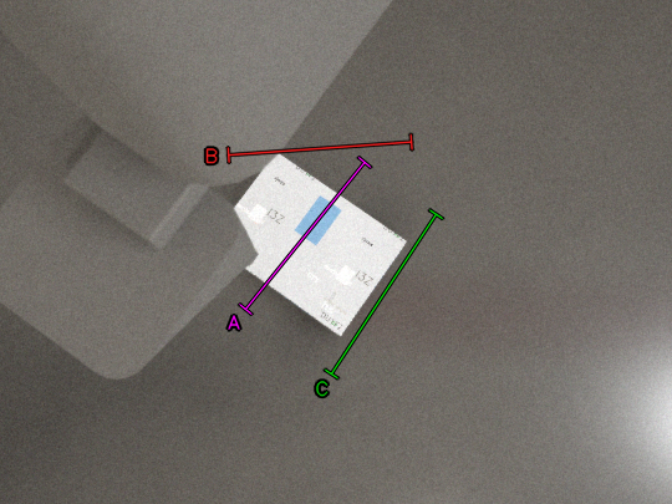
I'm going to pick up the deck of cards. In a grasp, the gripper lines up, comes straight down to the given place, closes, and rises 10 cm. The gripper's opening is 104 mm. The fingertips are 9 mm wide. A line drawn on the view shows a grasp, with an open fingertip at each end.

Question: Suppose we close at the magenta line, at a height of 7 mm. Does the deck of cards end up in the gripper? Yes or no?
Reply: Yes
